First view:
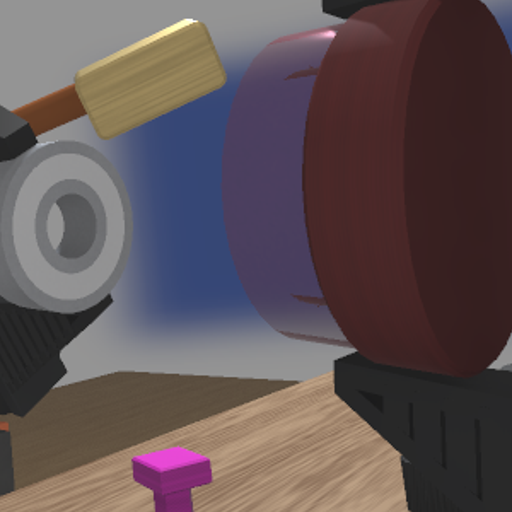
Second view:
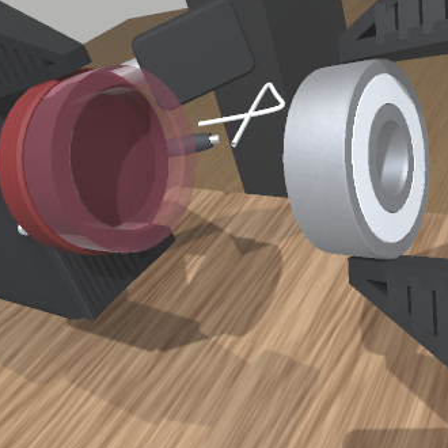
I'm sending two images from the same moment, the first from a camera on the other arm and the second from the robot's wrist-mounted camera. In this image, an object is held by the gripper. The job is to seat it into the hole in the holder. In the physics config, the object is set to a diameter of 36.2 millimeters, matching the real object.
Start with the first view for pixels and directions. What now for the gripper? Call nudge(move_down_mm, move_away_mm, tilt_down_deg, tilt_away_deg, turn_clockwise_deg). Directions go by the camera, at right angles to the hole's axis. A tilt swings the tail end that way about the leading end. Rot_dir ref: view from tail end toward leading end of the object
nudge(-7.1, 5.0, -1, -1, 0)
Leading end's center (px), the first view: (72,226)
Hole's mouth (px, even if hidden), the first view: (312,186)
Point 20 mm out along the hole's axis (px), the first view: (209,189)
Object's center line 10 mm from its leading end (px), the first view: (43,226)
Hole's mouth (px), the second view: (132,157)
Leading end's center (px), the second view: (335,159)
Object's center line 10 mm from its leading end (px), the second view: (386,158)
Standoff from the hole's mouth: 52 mm
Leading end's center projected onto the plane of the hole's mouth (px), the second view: (155,170)
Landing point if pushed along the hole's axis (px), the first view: (296,231)
